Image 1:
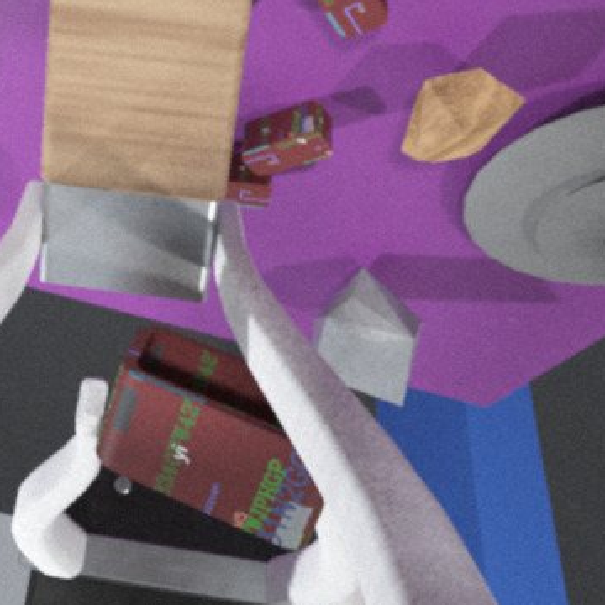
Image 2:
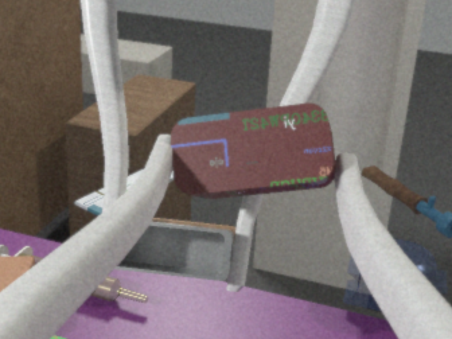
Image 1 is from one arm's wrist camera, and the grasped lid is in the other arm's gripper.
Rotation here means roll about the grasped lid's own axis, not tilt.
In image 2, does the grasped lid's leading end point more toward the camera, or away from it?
Away
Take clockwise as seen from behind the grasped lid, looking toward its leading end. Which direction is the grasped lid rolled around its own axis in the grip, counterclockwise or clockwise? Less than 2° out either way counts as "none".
Counterclockwise
